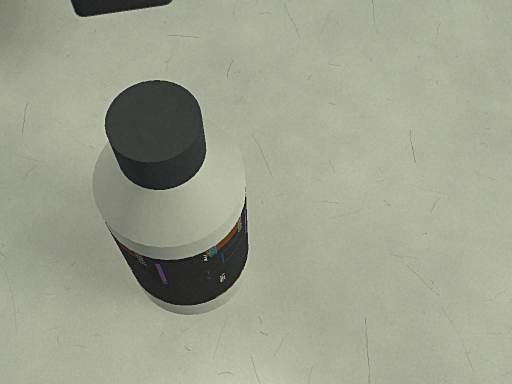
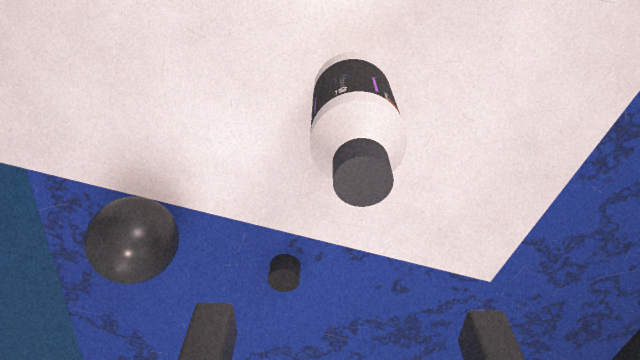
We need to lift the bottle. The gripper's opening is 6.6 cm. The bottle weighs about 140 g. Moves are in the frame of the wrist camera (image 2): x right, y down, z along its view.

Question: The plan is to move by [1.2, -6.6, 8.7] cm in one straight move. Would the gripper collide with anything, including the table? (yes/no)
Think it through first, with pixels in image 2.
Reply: Path of the gripper's tip: [348, 322] to [360, 132]
Height above the table: 19.7 cm to 8.7 cm
Nothing is in the way.
Answer: no

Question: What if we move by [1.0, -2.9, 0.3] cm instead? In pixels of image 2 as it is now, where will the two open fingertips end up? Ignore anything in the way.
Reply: [271, 219] and [490, 225]

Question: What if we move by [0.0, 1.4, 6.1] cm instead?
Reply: [264, 304] and [414, 308]
